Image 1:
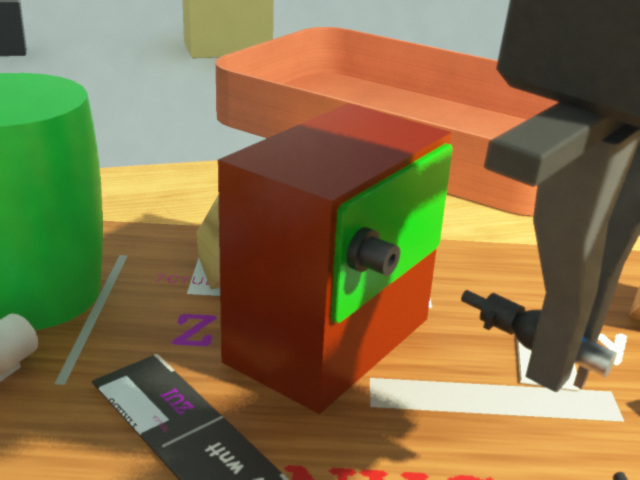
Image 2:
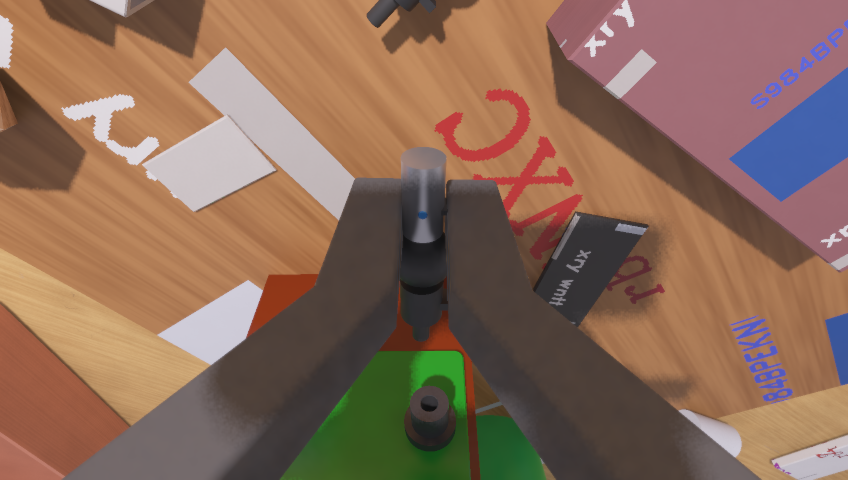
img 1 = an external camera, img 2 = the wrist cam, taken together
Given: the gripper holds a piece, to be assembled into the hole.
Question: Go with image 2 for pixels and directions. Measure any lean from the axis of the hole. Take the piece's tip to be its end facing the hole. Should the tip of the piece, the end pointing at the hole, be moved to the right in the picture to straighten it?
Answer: Yes
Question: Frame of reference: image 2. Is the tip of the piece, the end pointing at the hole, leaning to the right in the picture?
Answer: No
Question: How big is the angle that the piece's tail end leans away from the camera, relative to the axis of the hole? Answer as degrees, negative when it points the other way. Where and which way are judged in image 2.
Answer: +2.7
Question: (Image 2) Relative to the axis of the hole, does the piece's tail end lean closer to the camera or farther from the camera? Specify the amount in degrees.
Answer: Farther, 2.7 degrees
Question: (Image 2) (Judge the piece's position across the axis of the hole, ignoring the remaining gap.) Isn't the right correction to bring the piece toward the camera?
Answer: Yes
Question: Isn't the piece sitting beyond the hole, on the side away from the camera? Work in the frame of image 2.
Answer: Yes
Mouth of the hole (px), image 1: (391, 260)
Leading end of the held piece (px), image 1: (464, 295)
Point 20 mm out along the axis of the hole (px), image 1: (448, 282)
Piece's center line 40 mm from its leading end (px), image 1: (590, 355)
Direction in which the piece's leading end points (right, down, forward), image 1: [-0.78, -0.38, 0.51]
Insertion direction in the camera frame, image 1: [-0.81, -0.32, 0.50]
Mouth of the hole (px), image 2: (429, 403)
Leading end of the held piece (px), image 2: (420, 335)
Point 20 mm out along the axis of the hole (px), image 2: (427, 359)
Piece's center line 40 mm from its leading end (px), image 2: (423, 186)
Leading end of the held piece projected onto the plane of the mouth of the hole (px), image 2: (424, 392)
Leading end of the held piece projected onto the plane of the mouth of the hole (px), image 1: (393, 267)
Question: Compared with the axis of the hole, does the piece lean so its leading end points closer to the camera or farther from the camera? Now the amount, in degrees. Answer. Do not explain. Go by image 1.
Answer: Farther, 0.5 degrees
